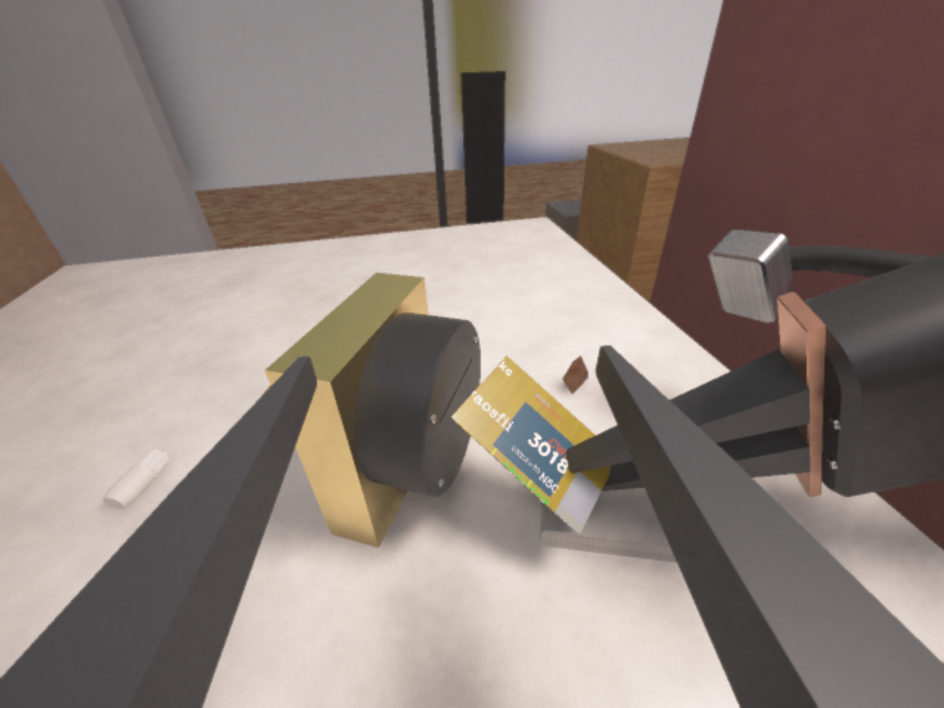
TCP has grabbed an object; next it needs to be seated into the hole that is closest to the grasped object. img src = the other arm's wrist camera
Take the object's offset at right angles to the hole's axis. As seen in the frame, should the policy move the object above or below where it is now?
Below

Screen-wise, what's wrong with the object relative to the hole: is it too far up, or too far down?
It's too far up on the screen.

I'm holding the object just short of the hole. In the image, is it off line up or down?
up

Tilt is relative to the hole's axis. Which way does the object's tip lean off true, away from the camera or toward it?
Toward

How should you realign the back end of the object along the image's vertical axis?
Tilt it up

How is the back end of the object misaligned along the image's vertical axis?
Tilted down

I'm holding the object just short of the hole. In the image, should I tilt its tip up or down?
Down
